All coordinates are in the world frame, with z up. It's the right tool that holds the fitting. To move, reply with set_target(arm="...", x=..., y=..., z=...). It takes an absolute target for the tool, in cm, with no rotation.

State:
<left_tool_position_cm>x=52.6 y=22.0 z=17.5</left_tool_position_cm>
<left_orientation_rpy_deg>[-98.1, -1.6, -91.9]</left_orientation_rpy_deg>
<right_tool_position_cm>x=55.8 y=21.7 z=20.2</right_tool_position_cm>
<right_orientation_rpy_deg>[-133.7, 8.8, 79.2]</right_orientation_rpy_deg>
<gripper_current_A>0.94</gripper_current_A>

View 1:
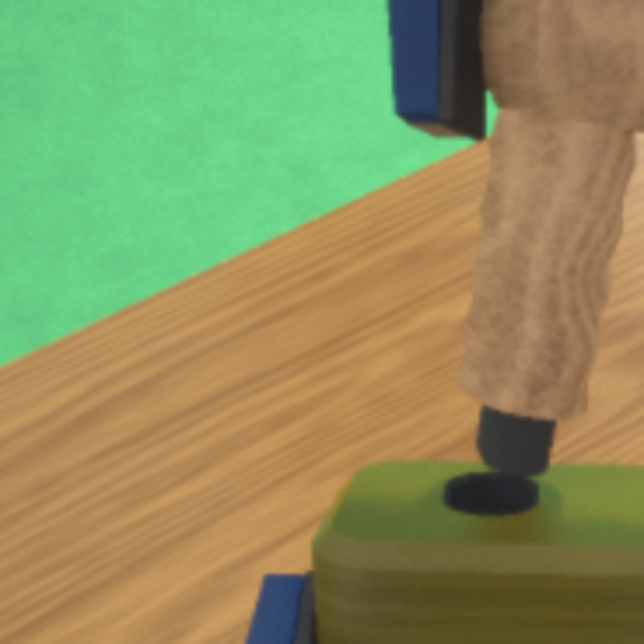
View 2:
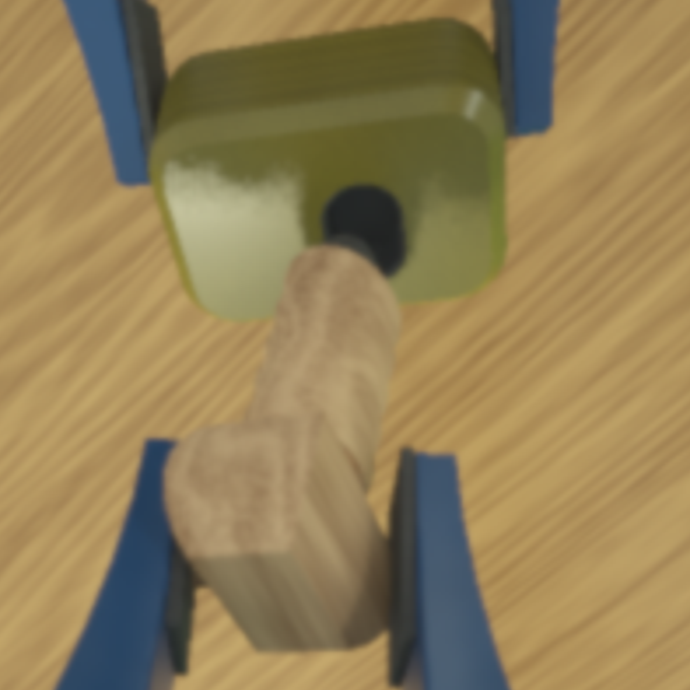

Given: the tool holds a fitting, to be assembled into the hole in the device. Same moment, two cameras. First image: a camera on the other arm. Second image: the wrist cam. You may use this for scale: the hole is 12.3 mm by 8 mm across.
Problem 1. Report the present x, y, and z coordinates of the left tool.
x=52.6 y=22.0 z=17.5
